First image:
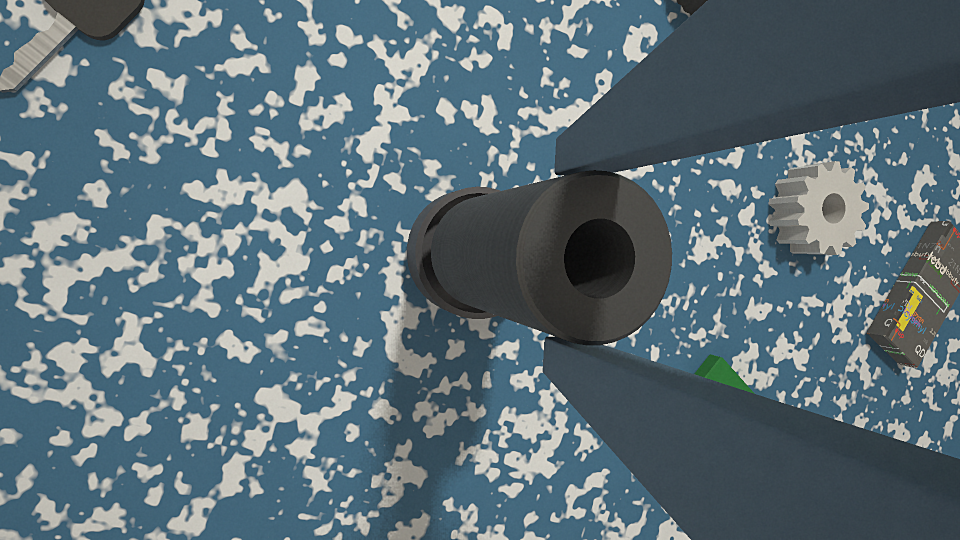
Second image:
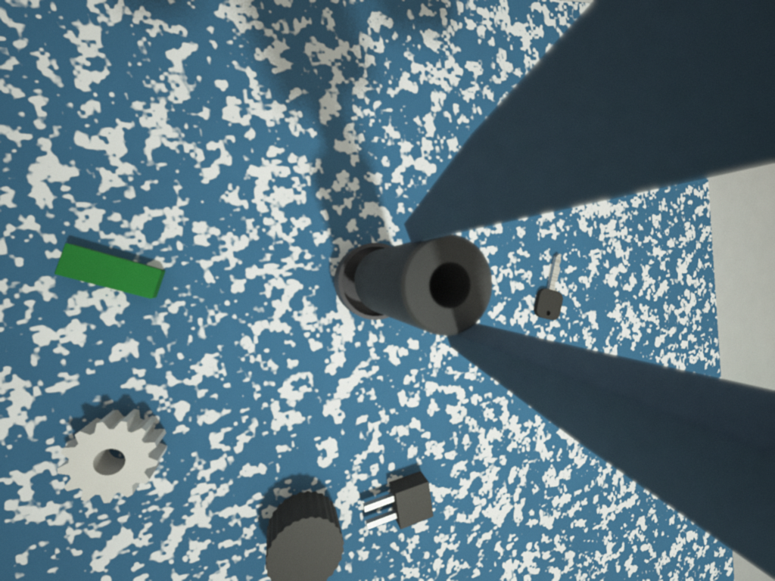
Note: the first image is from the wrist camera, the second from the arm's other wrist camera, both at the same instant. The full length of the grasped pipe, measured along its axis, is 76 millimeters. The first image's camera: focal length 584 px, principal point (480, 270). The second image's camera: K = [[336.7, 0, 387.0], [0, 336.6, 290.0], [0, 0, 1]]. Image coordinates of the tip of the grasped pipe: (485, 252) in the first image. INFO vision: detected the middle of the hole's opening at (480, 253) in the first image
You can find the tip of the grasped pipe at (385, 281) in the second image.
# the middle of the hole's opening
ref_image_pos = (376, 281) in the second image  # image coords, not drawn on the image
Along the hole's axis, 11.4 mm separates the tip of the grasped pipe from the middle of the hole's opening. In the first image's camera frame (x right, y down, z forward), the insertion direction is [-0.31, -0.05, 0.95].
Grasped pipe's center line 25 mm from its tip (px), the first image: (512, 253)
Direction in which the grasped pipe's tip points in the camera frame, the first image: [-0.31, -0.05, 0.95]
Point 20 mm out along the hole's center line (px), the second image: (386, 282)
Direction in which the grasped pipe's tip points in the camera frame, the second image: [-0.31, -0.05, 0.95]
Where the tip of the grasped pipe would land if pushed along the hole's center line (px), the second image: (380, 280)
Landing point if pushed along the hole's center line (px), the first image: (474, 251)

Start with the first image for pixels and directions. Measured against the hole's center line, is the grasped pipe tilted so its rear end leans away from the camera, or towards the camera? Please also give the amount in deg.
0°

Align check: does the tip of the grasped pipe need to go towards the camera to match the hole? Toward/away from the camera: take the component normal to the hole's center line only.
No

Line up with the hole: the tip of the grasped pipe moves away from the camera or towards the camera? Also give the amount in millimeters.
2.2 mm away

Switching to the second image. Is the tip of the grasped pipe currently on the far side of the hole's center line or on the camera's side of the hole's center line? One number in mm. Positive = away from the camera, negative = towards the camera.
2.1

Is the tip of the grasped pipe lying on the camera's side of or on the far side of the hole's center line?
Far side
